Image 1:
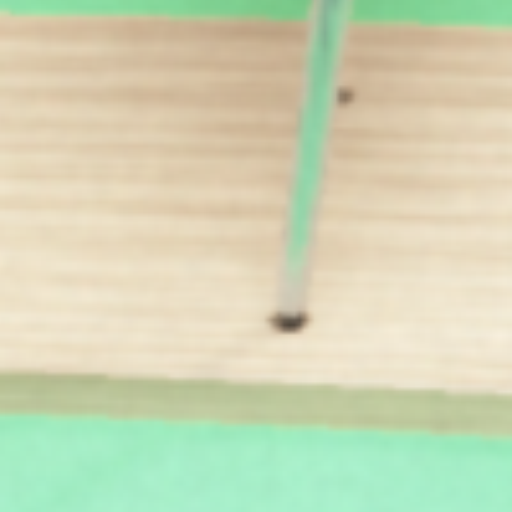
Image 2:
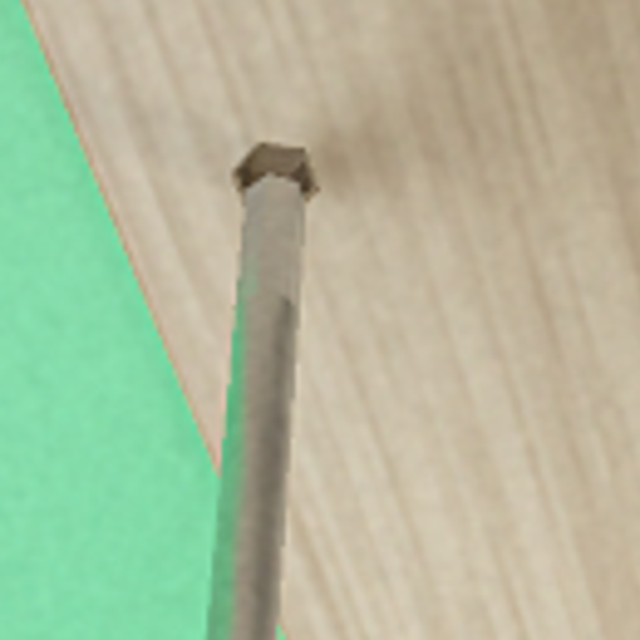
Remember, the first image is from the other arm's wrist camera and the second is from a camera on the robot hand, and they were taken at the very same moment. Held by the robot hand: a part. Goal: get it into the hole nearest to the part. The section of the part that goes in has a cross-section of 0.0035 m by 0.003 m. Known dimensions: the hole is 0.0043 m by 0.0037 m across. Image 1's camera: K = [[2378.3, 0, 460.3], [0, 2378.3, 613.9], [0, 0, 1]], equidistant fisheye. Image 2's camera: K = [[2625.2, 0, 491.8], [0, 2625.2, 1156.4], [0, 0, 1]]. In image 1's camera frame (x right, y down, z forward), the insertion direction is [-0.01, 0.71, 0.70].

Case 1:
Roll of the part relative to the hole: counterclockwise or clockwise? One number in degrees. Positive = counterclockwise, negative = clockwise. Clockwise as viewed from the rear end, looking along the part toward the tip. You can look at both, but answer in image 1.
-4
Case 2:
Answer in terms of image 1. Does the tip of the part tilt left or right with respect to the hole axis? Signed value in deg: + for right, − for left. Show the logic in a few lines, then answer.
Tip at [290, 306]
30 mm back along its center line: [321, 72]
If it were straight, that would be at [278, 47]
The difference has a component of 41.6 px right
At about 11.0 px/mm, that's 41.6 / 11.0 = 3.8 mm
Its rear end leans asin(3.8 / 30) = 7° that way, so its tip points left
Final answer: -7
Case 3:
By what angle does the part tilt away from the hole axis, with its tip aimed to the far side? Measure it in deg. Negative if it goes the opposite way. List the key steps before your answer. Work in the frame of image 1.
If it were straight, the part would be seen about 53° from end-on
It's seen about 46° from end-on
Its rear end leans 53 - 46 = 7° to the near side, so its tip points to the far side
Final answer: 7
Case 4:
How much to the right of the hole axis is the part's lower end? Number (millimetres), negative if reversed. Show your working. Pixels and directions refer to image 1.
Tip at [290, 306], hole at [289, 318]
Gap along the axis ≈ 1.6 mm
Pushed straight in, it lands at [291, 318]
Its miss has a component of 1.7 px right
Scale that way ≈ 10.03 px/mm
Offset = 1.7 / 10.03 = 0.2 mm
Final answer: 0.2
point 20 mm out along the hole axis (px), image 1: [281, 151]
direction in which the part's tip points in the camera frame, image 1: [-0.14, 0.61, 0.78]
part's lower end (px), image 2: [276, 197]
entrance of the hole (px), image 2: [274, 181]
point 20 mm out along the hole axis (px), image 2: [278, 373]
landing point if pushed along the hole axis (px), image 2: [275, 184]
